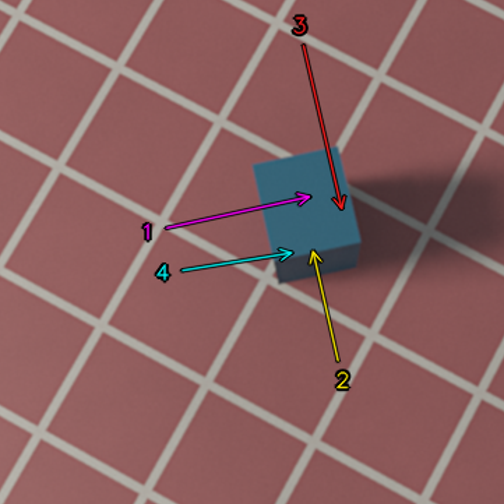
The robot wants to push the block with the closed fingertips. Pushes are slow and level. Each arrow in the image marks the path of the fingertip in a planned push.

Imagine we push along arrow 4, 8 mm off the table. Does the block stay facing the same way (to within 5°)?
No.
